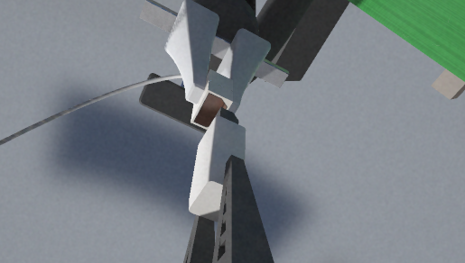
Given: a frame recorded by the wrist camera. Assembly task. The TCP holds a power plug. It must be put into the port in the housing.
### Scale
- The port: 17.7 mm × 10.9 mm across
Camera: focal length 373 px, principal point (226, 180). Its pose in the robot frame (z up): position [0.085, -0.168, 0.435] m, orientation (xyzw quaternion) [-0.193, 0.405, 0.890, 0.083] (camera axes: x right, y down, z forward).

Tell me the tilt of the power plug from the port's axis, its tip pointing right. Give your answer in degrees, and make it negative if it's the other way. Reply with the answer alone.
+1.8

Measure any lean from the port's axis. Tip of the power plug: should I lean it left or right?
Left.
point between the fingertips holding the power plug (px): (219, 183)
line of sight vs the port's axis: 29.8 degrees
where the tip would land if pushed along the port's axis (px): (223, 111)
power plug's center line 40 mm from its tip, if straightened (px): (220, 179)

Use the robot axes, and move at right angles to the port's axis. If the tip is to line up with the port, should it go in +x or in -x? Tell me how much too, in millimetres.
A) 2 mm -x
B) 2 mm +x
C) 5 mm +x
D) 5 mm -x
C
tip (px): (222, 124)

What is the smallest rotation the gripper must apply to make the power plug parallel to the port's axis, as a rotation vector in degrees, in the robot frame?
[5, 0, 0]
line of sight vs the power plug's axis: 36.4 degrees
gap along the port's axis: 12 mm

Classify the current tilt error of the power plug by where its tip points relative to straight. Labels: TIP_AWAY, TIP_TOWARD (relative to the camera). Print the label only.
TIP_TOWARD

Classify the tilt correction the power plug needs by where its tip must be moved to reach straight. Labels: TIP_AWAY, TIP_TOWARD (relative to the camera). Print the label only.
TIP_AWAY
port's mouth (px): (211, 112)

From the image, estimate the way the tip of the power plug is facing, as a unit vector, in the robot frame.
[-0.03, 1.00, -0.08]

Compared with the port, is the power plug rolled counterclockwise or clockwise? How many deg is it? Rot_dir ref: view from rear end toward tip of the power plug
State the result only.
0.0 degrees
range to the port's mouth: 18.8 cm
